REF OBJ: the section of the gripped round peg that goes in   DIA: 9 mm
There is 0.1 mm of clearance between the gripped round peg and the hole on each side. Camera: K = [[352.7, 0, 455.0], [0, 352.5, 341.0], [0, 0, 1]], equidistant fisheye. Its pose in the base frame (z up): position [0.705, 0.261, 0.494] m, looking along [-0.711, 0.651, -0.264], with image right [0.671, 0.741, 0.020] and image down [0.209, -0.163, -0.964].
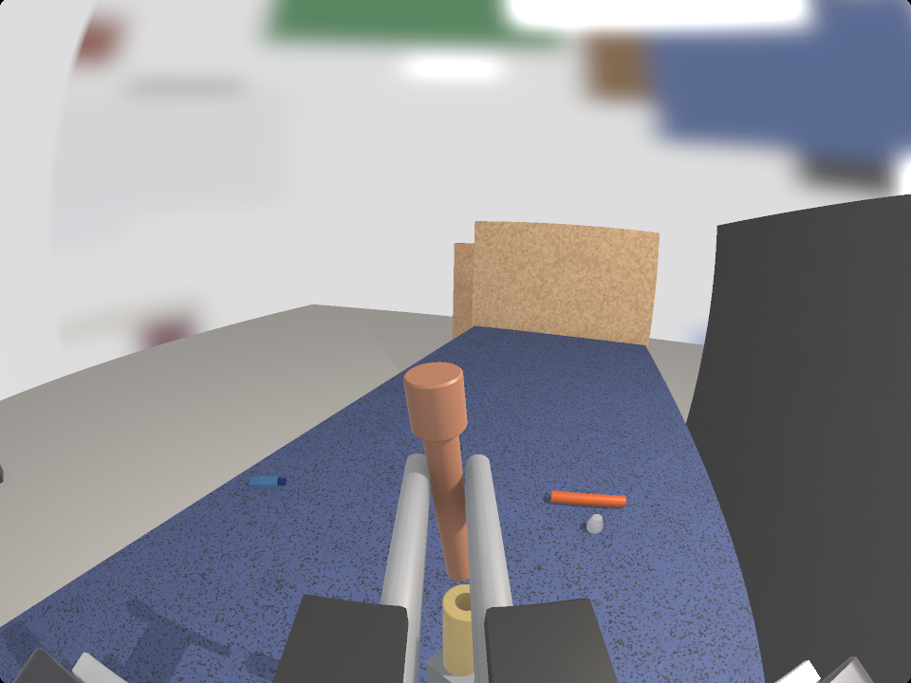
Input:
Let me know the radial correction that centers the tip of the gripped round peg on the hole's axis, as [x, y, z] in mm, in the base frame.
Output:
[1.3, 3.2, 0.0]
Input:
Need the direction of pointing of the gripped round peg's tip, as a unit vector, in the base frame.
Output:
[0.02, 0.13, -0.99]
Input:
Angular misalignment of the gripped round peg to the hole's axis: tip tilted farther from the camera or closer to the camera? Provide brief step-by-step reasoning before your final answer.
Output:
Tip at (460, 572)
50 mm back along its center line: (445, 470)
If it were straight, that would be at (465, 462)
The difference has a component of 8.2 px closer to the camera
At about 2.13 px/mm, that's 8.2 / 2.13 = 3.8 mm
Its top leans asin(3.8 / 50) = 4° that way, so its tip points farther from the camera
=> Farther
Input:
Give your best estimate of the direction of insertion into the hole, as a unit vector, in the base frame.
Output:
[0.00, 0.00, -1.00]
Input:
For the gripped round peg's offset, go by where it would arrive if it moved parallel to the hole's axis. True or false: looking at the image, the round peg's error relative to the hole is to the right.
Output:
False
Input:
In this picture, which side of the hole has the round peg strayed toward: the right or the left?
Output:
It has strayed toward the left.
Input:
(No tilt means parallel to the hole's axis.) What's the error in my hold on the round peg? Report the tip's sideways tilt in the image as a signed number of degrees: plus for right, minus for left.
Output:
6°
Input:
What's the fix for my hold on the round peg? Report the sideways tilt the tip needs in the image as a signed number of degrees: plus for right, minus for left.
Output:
-6°
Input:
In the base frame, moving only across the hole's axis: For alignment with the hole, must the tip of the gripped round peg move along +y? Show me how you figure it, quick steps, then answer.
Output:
Move right ≈ 3.2 mm, along [0.72, 0.69, 0.00]
Move farther from the camera ≈ 1.3 mm, along [-0.69, 0.72, 0.00]
y: 3.2 × 0.69 + 1.3 × 0.72 = 3.1 mm
=> Yes
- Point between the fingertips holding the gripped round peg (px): (447, 478)
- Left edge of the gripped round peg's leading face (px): (449, 572)
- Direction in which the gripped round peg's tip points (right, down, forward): [0.09, 0.94, 0.33]
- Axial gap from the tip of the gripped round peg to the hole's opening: 22.3 mm
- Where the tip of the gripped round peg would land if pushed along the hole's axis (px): (458, 603)
